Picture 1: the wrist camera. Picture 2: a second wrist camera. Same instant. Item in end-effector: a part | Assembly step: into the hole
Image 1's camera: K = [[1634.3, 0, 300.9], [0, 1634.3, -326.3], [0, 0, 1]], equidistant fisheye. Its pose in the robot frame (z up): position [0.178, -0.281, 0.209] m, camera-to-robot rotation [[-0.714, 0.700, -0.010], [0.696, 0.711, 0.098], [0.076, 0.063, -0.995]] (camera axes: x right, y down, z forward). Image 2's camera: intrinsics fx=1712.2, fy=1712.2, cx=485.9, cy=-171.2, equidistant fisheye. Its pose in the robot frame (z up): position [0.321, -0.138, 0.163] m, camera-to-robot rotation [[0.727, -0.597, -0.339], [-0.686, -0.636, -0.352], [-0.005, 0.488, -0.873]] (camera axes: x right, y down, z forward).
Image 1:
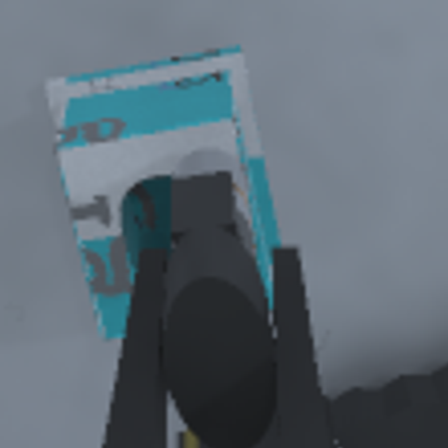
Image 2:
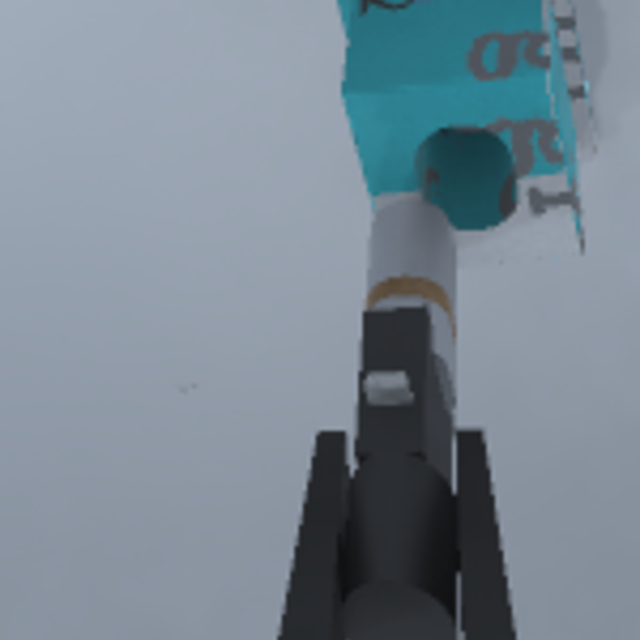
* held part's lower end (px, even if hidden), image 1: [212, 199]
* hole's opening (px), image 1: [166, 232]
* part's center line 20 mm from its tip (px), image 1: [215, 257]
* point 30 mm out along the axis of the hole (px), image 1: [166, 342]
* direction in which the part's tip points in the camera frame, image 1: [-0.07, 0.00, 1.00]
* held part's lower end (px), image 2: [414, 240]
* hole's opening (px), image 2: [467, 179]
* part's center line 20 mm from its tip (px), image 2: [409, 383]
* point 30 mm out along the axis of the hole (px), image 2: [462, 384]
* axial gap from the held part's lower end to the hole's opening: 3.7 mm
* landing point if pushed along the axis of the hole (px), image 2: [416, 218]
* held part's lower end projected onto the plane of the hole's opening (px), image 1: [211, 188]
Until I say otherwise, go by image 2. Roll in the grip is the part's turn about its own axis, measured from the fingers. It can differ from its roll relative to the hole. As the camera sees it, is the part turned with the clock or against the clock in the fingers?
against
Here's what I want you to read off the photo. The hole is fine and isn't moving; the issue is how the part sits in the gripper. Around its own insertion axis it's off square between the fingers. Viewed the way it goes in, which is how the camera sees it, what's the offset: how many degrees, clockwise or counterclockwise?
7 degrees counterclockwise
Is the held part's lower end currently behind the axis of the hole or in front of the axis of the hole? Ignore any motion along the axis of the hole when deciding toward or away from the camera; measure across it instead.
behind
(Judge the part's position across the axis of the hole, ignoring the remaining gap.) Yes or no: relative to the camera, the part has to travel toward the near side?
Yes
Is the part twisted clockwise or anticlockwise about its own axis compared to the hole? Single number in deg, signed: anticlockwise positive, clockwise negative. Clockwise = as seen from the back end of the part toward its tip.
-2
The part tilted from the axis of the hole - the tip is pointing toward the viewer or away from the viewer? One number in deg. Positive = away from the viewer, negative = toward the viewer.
-4
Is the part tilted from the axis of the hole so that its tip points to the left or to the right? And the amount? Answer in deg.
left, 1°
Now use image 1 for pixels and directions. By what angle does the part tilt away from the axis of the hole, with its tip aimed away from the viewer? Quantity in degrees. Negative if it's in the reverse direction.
4
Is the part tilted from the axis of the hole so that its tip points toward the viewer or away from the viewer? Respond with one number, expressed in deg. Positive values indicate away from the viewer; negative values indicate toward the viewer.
4
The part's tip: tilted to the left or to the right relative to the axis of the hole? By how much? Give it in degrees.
0°
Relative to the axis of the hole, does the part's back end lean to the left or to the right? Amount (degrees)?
0°
